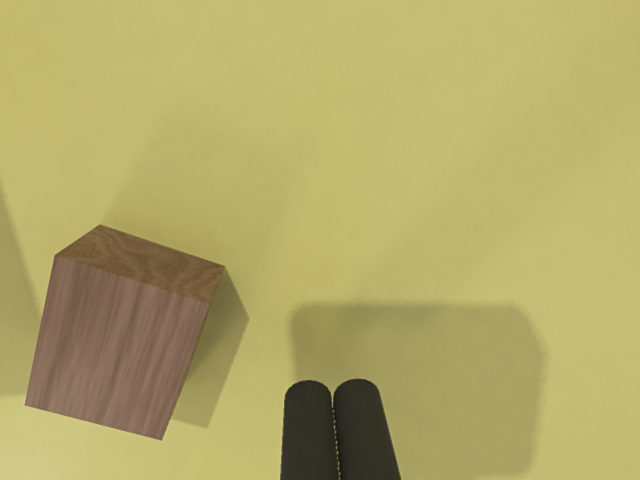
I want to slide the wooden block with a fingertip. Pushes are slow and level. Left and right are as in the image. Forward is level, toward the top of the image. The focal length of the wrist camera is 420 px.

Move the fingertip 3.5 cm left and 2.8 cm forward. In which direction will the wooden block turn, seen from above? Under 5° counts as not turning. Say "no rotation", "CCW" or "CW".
CCW

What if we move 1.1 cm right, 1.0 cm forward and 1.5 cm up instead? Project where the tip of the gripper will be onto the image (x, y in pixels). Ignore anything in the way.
(406, 413)

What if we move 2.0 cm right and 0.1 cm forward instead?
(427, 395)

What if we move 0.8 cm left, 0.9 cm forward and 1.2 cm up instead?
(291, 406)
